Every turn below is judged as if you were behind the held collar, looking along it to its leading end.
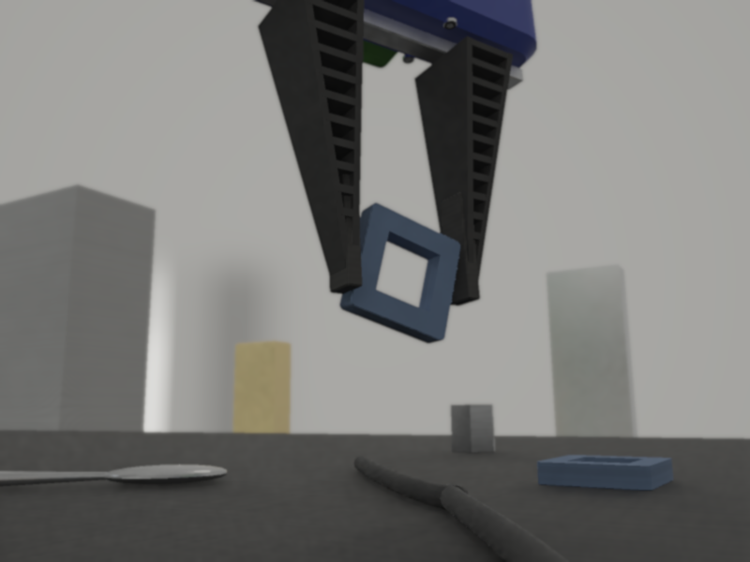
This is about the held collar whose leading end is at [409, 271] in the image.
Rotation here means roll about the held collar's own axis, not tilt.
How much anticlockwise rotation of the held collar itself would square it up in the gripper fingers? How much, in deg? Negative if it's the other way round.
-16.3
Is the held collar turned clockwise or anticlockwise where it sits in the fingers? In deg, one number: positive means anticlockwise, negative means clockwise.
16.3
